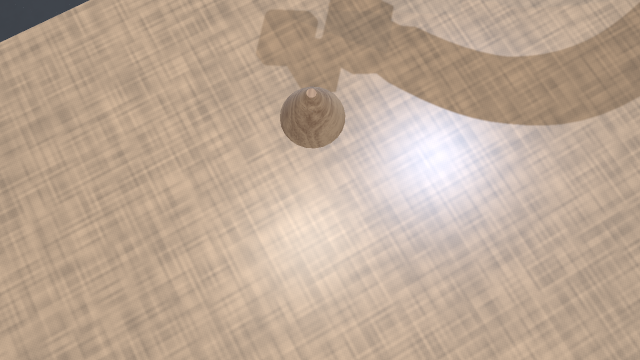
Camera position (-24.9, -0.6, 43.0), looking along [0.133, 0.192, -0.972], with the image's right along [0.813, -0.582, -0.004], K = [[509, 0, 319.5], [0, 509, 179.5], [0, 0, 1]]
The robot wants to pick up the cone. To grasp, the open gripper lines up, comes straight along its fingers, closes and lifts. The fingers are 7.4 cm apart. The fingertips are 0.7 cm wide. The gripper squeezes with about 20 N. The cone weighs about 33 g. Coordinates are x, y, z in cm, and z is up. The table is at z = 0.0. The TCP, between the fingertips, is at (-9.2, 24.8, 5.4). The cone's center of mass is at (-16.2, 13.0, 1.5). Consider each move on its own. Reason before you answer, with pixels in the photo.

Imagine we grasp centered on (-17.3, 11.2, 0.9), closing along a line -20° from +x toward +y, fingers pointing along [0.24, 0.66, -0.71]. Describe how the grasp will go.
Open fingertips: (272, 147) and (354, 125)
Their height above the table: 0.9 cm
Way in: clear.
The fingers overlap it by 0.6 cm from their tips.
They meet a corner or a slope.
That's too steep for friction to hold.
Answer: It slips out as the fingers close.

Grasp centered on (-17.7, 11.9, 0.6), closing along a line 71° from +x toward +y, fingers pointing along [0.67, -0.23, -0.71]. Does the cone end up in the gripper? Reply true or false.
Open fingertips: (294, 96) and (317, 173)
Their height above the table: 0.6 cm
Way in: a finger hits the cone at (291, 96).
Answer: false
